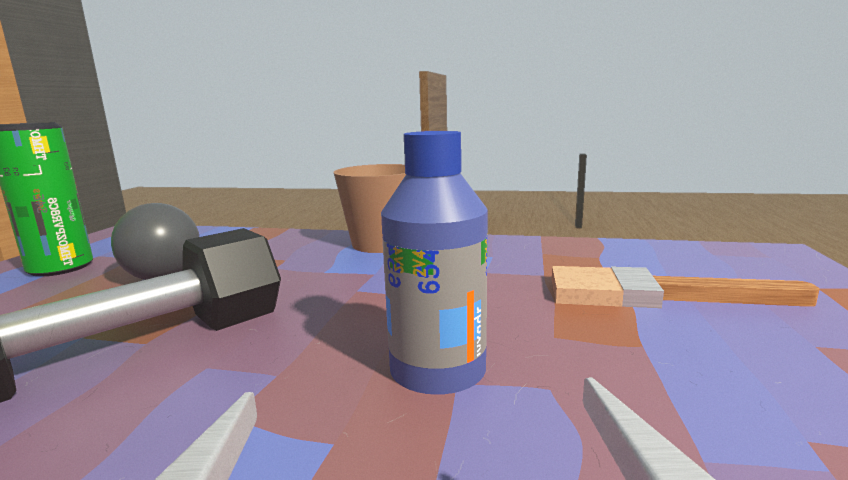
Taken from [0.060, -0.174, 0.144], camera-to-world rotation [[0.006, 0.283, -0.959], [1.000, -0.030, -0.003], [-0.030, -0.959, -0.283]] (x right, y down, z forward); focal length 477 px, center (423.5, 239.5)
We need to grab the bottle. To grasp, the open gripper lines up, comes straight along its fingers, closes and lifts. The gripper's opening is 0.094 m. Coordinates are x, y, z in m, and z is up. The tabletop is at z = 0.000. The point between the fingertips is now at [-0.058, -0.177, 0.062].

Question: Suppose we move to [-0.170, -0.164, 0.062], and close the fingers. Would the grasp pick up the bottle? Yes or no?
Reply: Yes

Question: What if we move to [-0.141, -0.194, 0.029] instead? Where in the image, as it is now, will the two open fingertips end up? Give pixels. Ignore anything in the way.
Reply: [286, 358] and [485, 349]
